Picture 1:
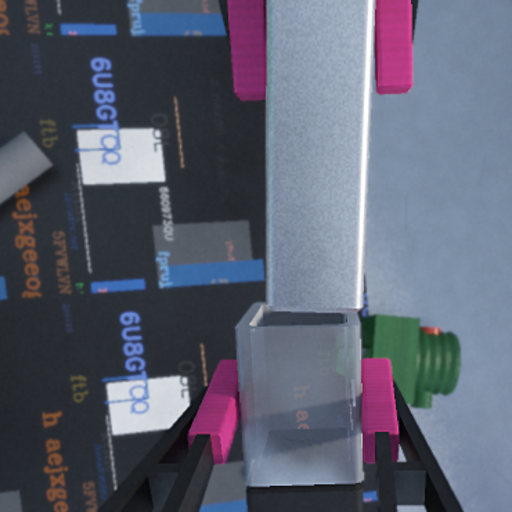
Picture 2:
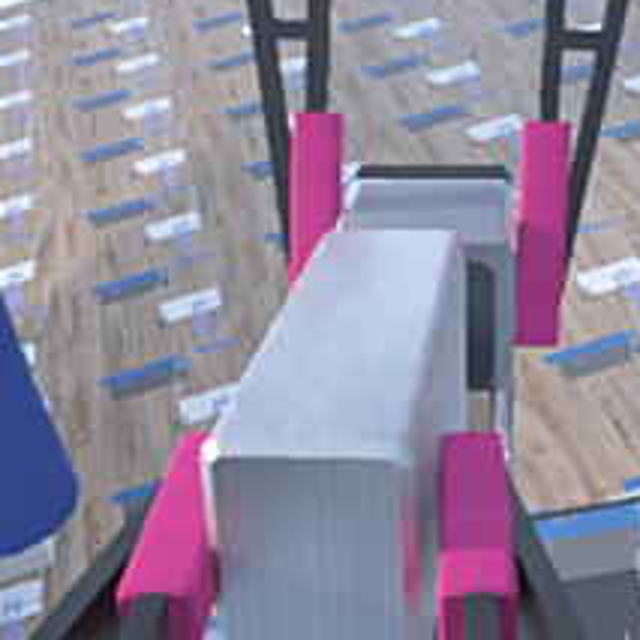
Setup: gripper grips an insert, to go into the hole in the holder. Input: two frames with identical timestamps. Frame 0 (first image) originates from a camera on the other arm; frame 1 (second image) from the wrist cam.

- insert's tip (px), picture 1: [314, 301]
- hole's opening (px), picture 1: [301, 312]
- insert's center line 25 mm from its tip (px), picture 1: [317, 183]
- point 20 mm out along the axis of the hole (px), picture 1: [297, 223]
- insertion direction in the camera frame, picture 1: [0.02, 0.97, 0.26]
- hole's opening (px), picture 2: [422, 370]
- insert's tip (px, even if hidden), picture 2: [396, 337]
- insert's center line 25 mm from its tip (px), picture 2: [372, 410]
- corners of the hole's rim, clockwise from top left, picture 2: [346, 261], [496, 261], [494, 472], [354, 471]
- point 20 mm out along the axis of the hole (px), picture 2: [416, 429]
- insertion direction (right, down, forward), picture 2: [0.03, -0.43, 0.90]
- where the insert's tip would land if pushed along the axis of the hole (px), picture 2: [397, 328]
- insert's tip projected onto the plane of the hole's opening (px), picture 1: [315, 317]

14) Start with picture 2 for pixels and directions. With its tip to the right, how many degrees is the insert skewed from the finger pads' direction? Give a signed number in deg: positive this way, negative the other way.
5

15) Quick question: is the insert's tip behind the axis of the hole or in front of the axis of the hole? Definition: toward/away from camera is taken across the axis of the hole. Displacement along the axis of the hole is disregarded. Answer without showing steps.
in front

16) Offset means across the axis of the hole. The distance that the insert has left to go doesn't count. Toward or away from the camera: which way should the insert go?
Away from the camera

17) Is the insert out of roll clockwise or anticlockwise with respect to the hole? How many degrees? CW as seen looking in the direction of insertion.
1° anticlockwise

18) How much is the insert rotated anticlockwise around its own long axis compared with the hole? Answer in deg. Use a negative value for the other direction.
1

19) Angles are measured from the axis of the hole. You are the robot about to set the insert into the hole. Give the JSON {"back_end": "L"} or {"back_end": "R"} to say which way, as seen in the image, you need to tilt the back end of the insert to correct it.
{"back_end": "R"}
